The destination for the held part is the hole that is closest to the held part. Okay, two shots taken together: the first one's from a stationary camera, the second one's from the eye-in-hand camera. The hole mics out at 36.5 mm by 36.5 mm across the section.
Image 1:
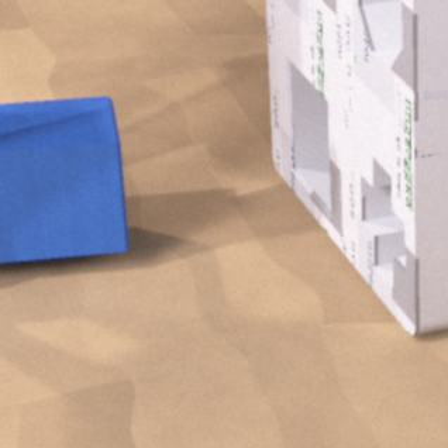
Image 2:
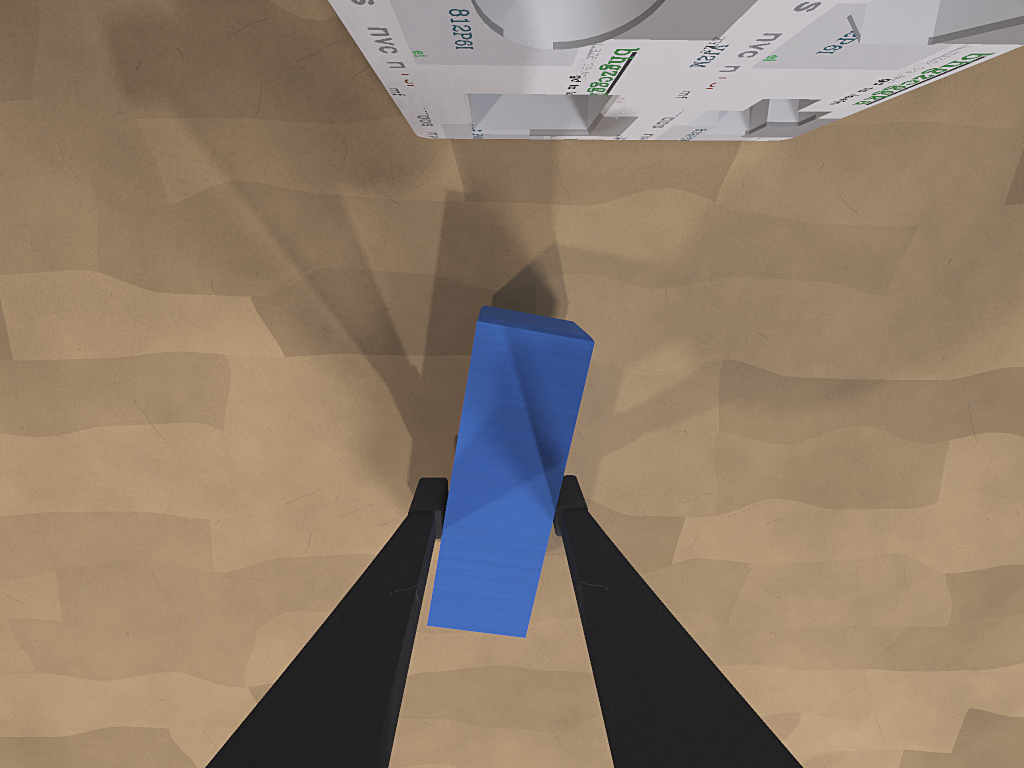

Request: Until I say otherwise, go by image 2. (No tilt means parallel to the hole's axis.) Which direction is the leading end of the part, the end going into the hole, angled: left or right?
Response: right
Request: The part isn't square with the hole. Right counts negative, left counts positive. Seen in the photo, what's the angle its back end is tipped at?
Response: 11°
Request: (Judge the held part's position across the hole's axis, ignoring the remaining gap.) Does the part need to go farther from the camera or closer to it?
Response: Closer to the camera, by 2 mm.
